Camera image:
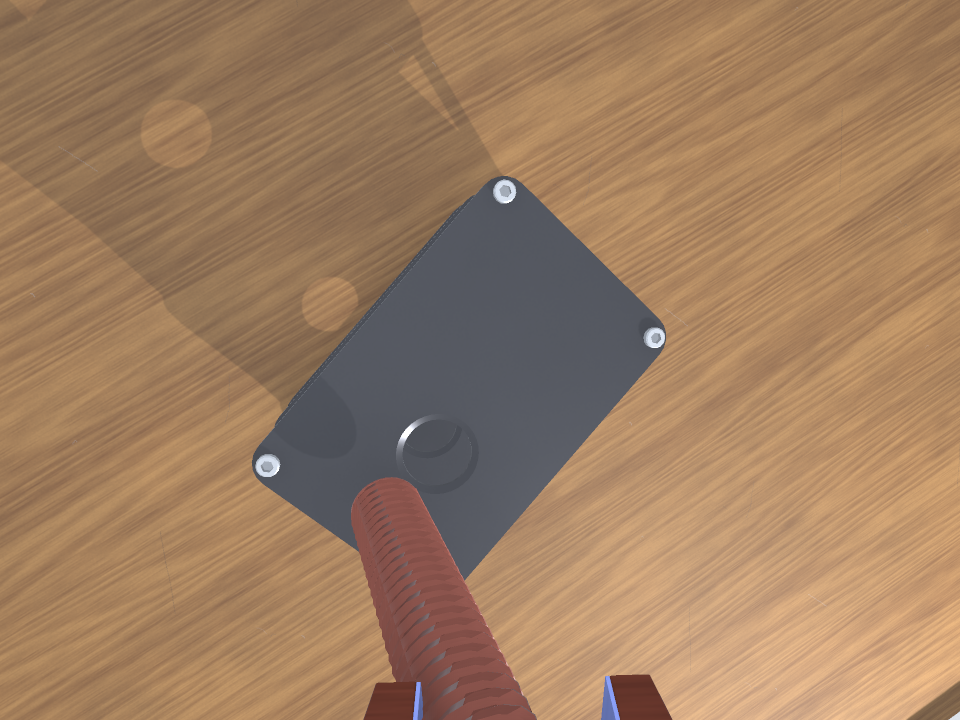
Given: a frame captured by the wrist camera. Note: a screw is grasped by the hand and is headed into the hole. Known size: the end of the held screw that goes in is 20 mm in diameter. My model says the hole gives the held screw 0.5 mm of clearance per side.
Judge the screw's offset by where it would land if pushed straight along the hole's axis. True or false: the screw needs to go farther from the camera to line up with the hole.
False
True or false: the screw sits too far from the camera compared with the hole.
True
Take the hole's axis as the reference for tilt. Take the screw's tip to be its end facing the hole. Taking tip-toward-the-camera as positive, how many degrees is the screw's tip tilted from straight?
9 degrees
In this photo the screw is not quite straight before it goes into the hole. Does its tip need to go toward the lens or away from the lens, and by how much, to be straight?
Away from the lens, 9°
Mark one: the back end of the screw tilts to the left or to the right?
right
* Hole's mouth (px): (437, 454)
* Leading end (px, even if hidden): (385, 508)
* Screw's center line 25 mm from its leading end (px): (407, 562)
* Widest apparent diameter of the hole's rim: 70 px
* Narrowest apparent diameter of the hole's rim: 66 px
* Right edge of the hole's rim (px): (471, 447)
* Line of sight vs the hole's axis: 19 deg
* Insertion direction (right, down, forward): [-0.18, -0.15, 0.97]
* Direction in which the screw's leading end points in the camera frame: [-0.35, -0.27, 0.89]
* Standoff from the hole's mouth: 13 mm
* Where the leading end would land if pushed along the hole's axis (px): (385, 490)
